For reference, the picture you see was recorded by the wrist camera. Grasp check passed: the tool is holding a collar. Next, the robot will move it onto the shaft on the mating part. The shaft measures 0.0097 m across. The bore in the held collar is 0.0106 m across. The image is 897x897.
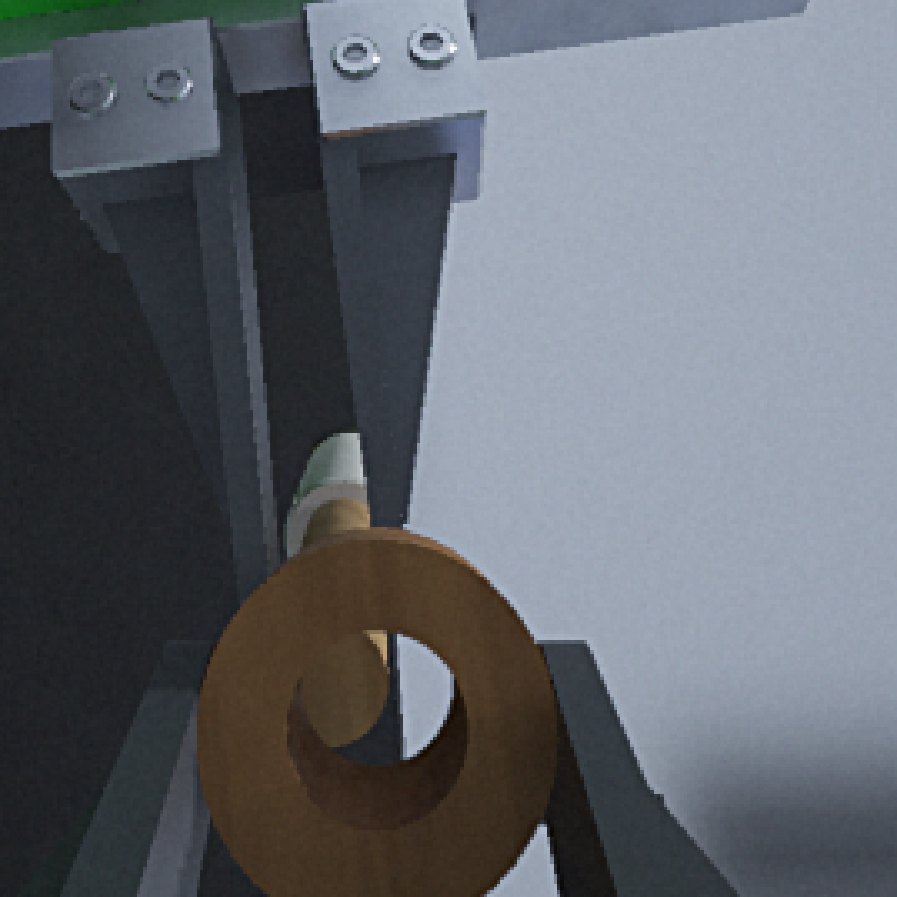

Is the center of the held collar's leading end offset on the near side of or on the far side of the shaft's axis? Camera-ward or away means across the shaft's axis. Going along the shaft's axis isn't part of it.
near side

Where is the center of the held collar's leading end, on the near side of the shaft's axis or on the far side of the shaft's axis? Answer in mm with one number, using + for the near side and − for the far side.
+3.1

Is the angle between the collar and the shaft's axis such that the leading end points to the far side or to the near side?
far side

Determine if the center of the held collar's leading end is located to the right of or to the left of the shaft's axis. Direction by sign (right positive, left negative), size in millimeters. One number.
+3.7

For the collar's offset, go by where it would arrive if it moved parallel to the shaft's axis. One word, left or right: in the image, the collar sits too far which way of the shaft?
right

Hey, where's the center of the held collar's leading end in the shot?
(377, 682)

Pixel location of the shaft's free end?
(326, 682)

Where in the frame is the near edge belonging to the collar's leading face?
(384, 527)

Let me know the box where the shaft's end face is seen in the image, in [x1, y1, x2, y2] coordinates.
[264, 618, 388, 748]

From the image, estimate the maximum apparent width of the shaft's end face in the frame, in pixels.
130 px

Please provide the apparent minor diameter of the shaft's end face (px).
123 px

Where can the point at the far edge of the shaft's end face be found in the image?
(323, 747)

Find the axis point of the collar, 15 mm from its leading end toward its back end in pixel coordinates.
(377, 728)

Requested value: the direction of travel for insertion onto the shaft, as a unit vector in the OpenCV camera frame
[-0.01, 0.13, 0.99]

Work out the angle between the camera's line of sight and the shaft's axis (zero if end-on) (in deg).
17.0°

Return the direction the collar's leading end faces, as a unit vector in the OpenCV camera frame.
[0.00, 0.26, 0.97]

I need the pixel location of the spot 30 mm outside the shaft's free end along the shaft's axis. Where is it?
(305, 864)

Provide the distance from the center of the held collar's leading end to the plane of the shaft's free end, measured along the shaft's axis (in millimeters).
9.6 mm

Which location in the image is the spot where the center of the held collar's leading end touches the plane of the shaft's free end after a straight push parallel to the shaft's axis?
(376, 643)

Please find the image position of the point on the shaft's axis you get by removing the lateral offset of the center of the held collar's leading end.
(321, 726)
